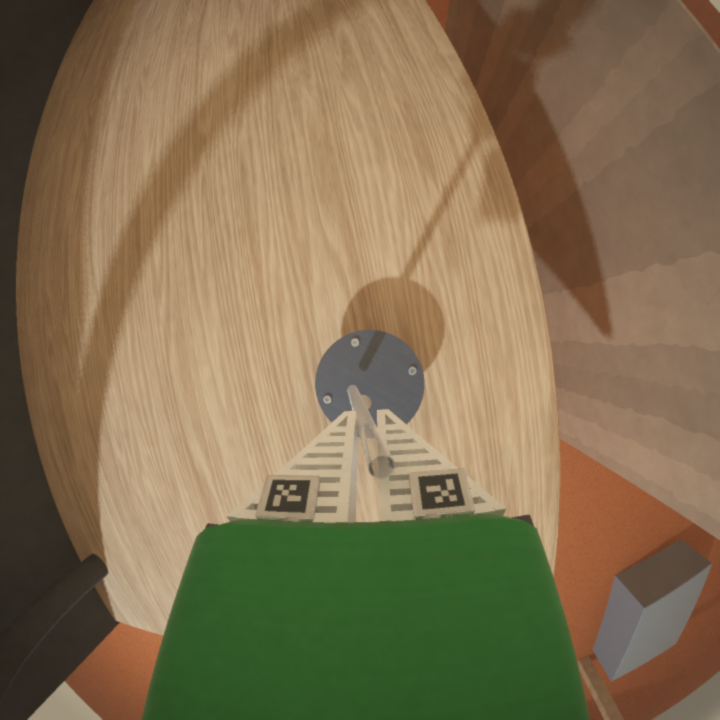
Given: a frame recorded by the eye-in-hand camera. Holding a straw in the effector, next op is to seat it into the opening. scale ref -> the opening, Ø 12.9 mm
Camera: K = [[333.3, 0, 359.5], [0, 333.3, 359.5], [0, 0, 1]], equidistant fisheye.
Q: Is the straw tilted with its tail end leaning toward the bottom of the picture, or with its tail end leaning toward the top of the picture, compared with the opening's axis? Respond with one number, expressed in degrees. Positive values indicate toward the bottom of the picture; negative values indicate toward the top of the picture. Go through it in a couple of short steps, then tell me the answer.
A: Tip at x=352, y=389
50 mm back along its center line: x=356, y=401
If it were straight, that would be at x=344, y=403
The difference has a component of 1.4 px toward the top of the picture
At about 1.69 px/mm, that's 1.4 / 1.69 = 0.8 mm
Its tail end leans asin(0.8 / 50) = 1° that way, so its tip points toward the bottom of the picture
So: -1

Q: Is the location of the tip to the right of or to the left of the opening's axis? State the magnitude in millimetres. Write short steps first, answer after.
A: Tip at x=352, y=389, opening at x=363, y=403
Gap along the axis ≈ 11.0 mm
Pushed straight in, it lands at x=353, y=387
Its miss has a component of 9.0 px to the left
Scale that way ≈ 1.31 px/mm
Offset = 9.0 / 1.31 = 6.9 mm
So: Left, 6.9 mm

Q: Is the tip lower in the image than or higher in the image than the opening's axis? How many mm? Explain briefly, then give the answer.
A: Tip at x=352, y=389, opening at x=363, y=403
Gap along the axis ≈ 11.0 mm
Pushed straight in, it lands at x=353, y=387
Its miss has a component of 15.4 px toward the top of the picture
Scale that way ≈ 1.29 px/mm
Offset = 15.4 / 1.29 = 11.9 mm
So: Higher, 11.9 mm

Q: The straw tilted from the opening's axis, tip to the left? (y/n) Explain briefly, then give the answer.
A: Tip at x=352, y=389
50 mm back along its center line: x=356, y=401
If it were straight, that would be at x=344, y=403
The difference has a component of 12.8 px to the right
At about 1.72 px/mm, that's 12.8 / 1.72 = 7.4 mm
Its tail end leans asin(7.4 / 50) = 9° that way, so its tip points to the left
So: Yes

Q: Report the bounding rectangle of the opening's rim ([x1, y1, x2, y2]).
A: [354, 394, 371, 411]

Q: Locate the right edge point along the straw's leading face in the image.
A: x=357, y=389

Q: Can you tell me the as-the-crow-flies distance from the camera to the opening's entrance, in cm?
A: 25.5 cm

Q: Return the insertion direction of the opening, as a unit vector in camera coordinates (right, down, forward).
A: [0.08, -0.06, 0.99]

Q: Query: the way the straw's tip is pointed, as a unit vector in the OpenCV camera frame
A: [-0.07, -0.05, 1.00]

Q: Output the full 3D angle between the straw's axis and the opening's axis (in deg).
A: 9°
